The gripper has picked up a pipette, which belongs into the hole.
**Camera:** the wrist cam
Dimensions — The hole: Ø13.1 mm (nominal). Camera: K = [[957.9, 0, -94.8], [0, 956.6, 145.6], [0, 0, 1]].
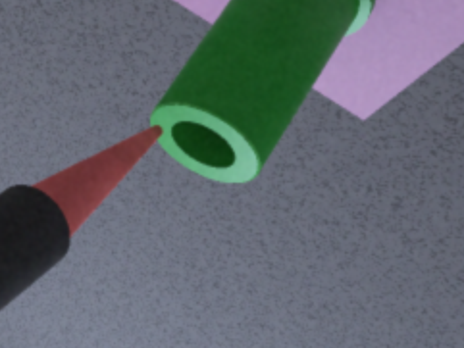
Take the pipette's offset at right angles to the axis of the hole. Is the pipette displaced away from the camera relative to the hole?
No
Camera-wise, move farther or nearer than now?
Farther
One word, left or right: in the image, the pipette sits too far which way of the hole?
left
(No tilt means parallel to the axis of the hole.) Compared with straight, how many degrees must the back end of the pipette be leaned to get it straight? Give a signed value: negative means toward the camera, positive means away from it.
+27°
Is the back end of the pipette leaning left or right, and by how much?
Left, 10°
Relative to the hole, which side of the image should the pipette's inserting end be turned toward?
Left
